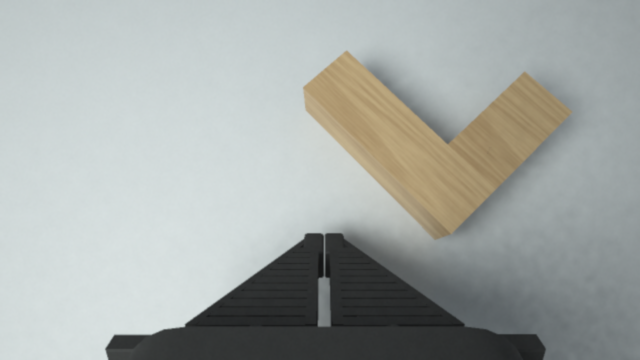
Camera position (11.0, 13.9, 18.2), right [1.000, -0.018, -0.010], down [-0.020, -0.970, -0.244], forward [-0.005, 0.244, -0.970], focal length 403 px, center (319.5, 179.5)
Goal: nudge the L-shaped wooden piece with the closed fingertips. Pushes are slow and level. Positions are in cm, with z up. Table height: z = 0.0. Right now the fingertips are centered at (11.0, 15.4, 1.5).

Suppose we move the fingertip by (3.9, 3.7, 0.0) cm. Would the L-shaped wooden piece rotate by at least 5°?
No.

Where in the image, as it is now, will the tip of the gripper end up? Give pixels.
(412, 156)

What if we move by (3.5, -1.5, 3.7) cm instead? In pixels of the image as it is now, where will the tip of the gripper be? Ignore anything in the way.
(438, 282)

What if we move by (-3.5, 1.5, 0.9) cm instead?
(234, 206)

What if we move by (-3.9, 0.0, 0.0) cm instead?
(229, 247)

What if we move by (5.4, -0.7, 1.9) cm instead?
(475, 258)

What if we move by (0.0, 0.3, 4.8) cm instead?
(323, 221)
